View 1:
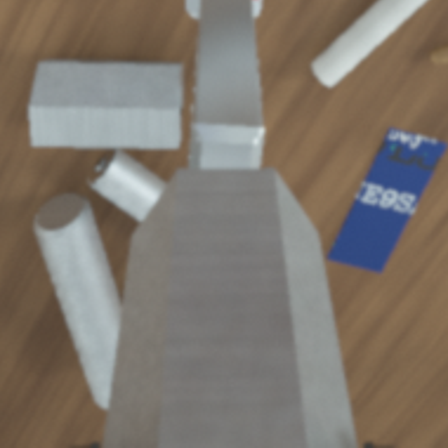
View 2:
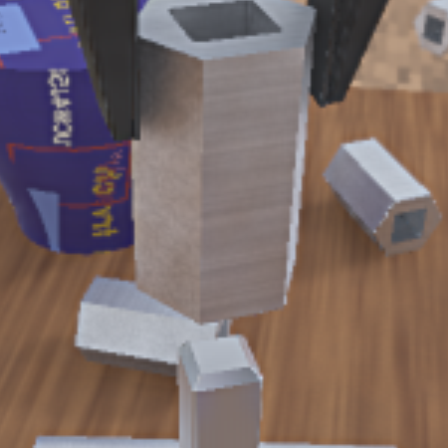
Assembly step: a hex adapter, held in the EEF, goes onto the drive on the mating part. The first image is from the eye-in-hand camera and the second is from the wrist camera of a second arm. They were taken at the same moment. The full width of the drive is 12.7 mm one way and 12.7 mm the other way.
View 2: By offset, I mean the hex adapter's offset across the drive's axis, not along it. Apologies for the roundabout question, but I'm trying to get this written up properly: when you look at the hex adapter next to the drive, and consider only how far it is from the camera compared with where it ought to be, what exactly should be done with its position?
Move it closer to the camera

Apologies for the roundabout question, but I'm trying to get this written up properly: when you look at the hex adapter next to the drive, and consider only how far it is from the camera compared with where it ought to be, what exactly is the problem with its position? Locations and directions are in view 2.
It's too far from the camera

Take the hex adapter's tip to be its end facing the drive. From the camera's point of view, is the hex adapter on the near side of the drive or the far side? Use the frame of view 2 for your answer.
The far side.

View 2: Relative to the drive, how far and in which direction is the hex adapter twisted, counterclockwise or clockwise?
It's twisted 4° counterclockwise.
